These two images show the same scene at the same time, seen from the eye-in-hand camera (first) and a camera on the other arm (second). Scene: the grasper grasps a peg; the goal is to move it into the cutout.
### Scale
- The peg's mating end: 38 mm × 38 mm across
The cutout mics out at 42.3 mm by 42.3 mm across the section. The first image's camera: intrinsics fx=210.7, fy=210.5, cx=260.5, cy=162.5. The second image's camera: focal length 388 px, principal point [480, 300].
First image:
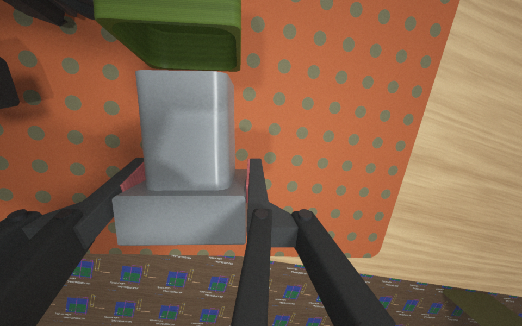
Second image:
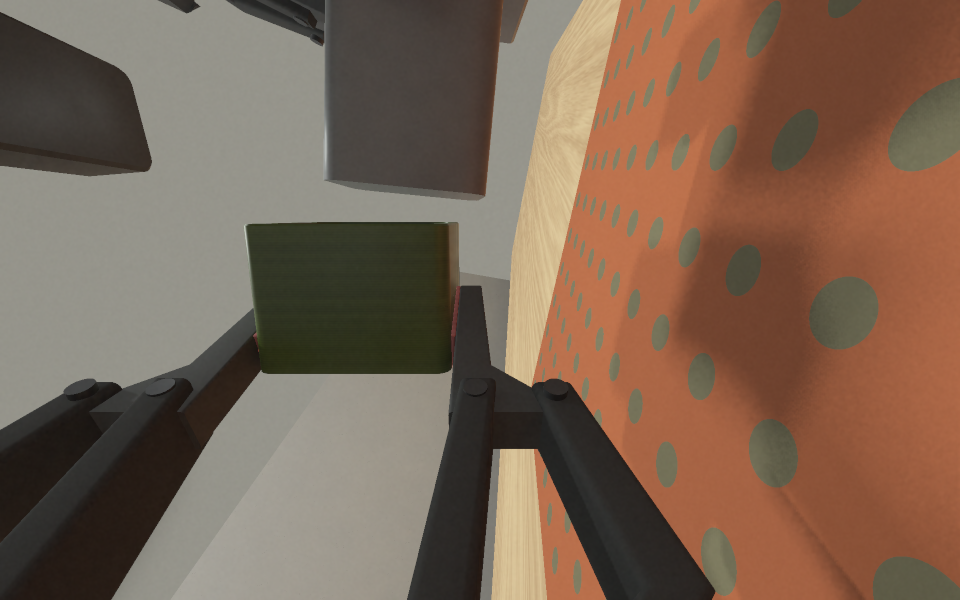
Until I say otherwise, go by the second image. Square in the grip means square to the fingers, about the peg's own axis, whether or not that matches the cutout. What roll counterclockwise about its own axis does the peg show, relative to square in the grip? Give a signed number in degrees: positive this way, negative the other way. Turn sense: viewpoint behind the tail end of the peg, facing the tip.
0

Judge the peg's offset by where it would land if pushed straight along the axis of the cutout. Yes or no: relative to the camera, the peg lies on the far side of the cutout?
No

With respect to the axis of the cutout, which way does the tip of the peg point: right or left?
left

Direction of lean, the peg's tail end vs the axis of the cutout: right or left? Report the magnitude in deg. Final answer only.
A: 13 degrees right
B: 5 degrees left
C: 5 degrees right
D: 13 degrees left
C

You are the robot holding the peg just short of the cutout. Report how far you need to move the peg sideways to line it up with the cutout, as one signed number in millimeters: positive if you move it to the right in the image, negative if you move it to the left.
-11.3 mm

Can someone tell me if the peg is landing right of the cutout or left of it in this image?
It's landing right of it.

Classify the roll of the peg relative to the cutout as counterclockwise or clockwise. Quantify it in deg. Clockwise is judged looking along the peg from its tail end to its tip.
counterclockwise, 4 degrees
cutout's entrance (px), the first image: [186, 52]
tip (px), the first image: [191, 80]
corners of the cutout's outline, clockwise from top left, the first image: [100, 20], [235, 28], [236, 70], [153, 67]
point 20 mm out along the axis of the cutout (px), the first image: [187, 100]
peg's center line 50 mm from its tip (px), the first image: [196, 180]
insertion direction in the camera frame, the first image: [0.00, -1.00, -0.10]
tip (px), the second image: [411, 191]
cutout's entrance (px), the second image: [371, 222]
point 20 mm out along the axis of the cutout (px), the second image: [366, 146]
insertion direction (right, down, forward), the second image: [0.00, 0.98, 0.21]
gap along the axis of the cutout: 8.2 mm
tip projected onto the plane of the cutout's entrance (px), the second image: [413, 222]
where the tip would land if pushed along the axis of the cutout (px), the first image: [191, 62]

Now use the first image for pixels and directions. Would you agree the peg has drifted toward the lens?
No

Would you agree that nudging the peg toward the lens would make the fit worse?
No
